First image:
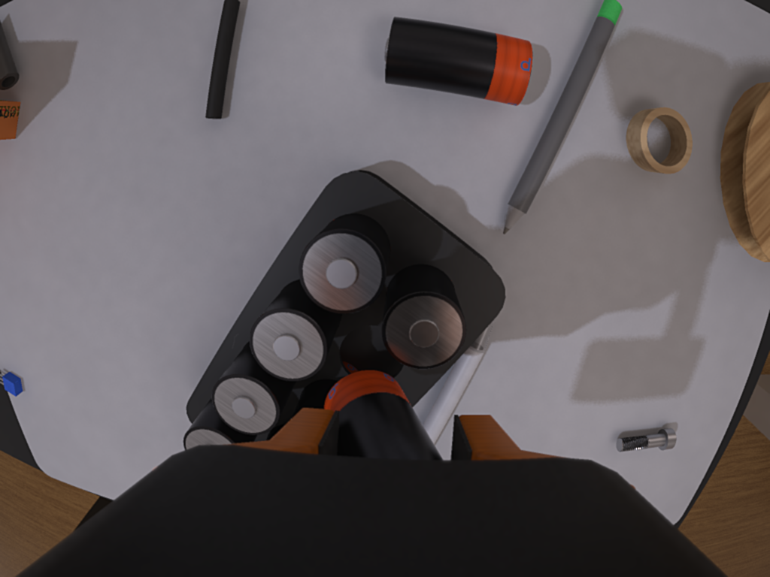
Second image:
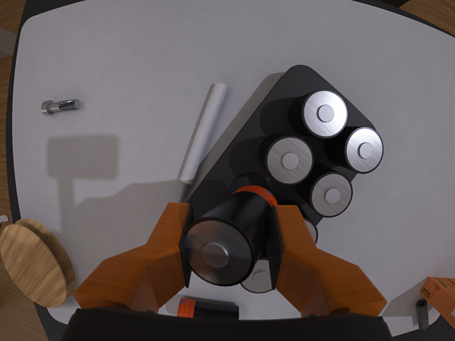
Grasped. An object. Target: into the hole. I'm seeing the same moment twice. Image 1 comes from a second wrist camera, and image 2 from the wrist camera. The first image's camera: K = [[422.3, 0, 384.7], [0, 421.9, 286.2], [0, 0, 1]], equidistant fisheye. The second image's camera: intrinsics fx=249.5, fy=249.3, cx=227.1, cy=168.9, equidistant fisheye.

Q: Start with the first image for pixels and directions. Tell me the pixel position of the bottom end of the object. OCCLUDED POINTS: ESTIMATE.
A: [364, 404]

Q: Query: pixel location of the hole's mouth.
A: [372, 355]

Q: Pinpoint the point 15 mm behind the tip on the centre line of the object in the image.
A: [375, 432]

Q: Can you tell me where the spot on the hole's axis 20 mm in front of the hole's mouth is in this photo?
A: [368, 381]

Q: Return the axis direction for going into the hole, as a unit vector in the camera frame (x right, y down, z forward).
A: [0.05, -0.30, 0.95]

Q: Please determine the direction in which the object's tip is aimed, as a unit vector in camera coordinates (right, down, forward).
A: [-0.27, -0.31, 0.91]

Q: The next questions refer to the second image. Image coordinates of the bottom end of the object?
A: [253, 210]

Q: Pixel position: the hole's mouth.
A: [249, 192]

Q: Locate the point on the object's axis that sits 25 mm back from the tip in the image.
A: [238, 227]

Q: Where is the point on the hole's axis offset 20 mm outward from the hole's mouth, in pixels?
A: [251, 201]

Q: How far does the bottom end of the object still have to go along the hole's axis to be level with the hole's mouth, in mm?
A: 35.1 mm

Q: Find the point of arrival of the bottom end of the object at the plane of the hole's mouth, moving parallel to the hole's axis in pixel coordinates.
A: [249, 192]

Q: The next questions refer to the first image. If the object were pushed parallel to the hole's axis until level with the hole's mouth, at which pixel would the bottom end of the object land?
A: [372, 355]

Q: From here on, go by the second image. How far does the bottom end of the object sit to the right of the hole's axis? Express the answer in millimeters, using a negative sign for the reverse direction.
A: 0.0

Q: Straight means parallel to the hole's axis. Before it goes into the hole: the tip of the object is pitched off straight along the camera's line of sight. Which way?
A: Away from the lens

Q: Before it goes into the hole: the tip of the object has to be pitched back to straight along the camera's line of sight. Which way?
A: Toward the lens

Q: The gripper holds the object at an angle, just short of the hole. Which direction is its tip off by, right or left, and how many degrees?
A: Right, 17 degrees

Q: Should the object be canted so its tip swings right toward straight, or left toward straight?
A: Left

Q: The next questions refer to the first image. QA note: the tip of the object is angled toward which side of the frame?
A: Left

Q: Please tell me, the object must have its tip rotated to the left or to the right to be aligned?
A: To the right.

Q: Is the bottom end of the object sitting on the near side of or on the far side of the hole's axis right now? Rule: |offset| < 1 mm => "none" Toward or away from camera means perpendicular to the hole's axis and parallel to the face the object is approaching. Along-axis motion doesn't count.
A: none
